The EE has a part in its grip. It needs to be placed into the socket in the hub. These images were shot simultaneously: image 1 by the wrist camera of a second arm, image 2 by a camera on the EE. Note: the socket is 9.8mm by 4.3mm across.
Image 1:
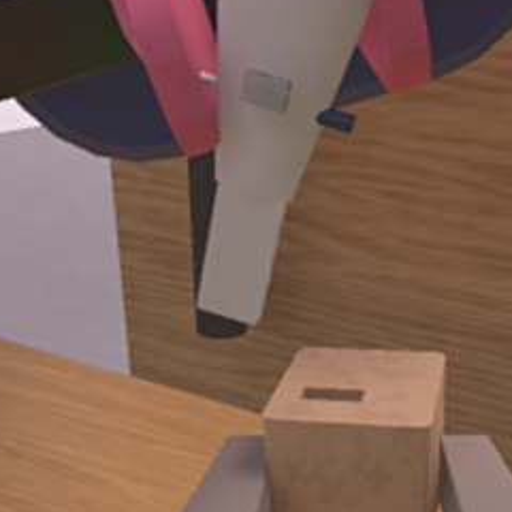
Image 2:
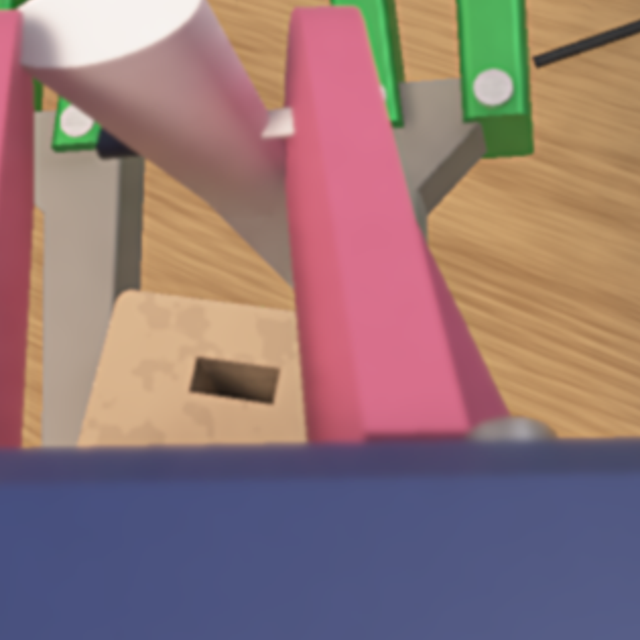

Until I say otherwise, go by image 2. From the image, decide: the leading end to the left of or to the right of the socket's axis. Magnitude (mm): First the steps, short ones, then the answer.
Leading end at (339, 281), socket at (234, 380)
Gap along the axis ≈ 15.3 mm
Pushed straight in, it lands at (358, 338)
Its miss has a component of 130.7 px to the right
Scale that way ≈ 9.07 px/mm
Offset = 130.7 / 9.07 = 14.4 mm
=> 14.4 mm right

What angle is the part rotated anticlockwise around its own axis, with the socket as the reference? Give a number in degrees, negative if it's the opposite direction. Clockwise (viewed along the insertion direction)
2

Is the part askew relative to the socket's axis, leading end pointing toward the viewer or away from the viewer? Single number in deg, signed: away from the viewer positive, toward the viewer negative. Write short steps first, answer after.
Leading end at (339, 281)
30 mm back along its center line: (196, 126)
If it were straight, that would be at (291, 132)
The difference has a component of 52.0 px away from the viewer
At about 9.98 px/mm, that's 52.0 / 9.98 = 5.2 mm
Its rear end leans asin(5.2 / 30) = 10° that way, so its leading end points toward the viewer
=> -10

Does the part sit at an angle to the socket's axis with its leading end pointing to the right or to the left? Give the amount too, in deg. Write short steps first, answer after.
Leading end at (339, 281)
30 mm back along its center line: (196, 126)
If it were straight, that would be at (291, 132)
The difference has a component of 83.3 px to the left
At about 11.77 px/mm, that's 83.3 / 11.77 = 7.1 mm
Its rear end leans asin(7.1 / 30) = 14° that way, so its leading end points to the right
=> 14 degrees right

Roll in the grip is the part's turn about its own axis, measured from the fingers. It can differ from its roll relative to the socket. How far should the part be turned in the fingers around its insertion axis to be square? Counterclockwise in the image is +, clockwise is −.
15°
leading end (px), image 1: (229, 312)
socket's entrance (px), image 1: (332, 394)
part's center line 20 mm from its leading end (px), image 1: (257, 173)
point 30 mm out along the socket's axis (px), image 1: (323, 196)
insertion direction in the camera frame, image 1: [0.03, 0.88, 0.48]
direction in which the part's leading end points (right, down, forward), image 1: [-0.26, 0.82, 0.52]
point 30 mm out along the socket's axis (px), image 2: (170, 265)
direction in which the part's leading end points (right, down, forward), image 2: [0.49, 0.54, 0.69]
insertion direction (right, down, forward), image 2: [0.23, 0.52, 0.82]
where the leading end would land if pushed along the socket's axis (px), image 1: (239, 410)
